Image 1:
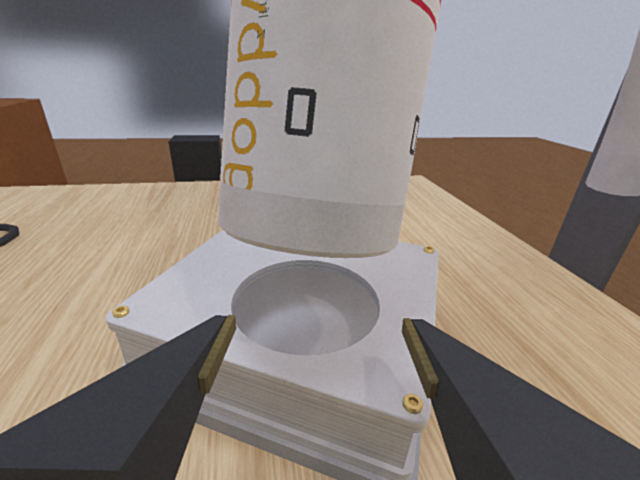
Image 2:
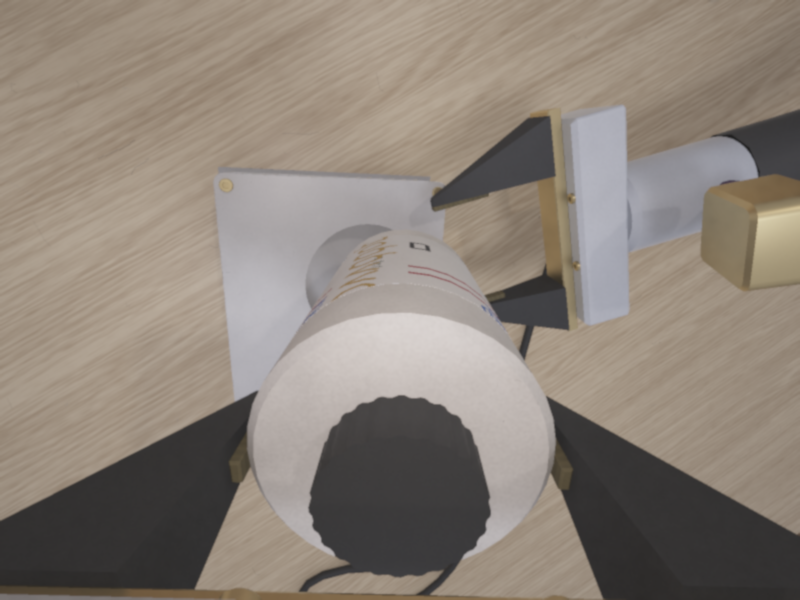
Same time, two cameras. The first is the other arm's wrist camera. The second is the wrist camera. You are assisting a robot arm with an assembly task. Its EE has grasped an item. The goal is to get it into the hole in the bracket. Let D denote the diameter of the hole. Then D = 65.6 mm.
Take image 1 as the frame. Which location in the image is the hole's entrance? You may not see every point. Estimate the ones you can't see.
(306, 298)
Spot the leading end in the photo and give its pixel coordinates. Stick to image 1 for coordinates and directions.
(308, 234)
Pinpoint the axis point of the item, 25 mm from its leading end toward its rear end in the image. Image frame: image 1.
(316, 165)
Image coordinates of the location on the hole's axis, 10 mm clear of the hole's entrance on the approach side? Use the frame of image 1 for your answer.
(306, 280)
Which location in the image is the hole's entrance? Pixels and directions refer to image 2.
(366, 284)
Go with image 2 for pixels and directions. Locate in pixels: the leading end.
(403, 298)
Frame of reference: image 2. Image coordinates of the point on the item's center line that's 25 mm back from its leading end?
(402, 318)
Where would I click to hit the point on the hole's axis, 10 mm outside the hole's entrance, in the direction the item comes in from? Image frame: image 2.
(370, 289)
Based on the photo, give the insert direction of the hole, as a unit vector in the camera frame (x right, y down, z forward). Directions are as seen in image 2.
[-0.27, -0.31, 0.91]
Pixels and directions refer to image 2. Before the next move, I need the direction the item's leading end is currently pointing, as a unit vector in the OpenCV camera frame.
[0.01, -0.32, 0.95]
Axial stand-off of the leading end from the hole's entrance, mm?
38 mm
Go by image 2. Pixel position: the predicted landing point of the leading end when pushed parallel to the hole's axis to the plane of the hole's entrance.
(384, 277)
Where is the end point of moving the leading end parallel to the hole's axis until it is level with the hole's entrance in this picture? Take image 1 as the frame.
(306, 313)
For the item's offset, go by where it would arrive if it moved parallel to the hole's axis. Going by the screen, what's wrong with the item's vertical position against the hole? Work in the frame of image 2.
It's high
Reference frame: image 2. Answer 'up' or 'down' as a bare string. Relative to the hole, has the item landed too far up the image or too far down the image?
up
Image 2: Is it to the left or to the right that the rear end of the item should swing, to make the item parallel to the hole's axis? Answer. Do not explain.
right
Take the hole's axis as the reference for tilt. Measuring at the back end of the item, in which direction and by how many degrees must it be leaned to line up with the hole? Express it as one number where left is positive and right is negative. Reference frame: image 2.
-17°
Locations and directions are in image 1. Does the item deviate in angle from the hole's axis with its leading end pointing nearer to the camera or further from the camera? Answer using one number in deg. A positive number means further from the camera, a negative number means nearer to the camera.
-16
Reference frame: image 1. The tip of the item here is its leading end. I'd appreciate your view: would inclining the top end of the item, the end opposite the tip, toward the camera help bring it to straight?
Yes
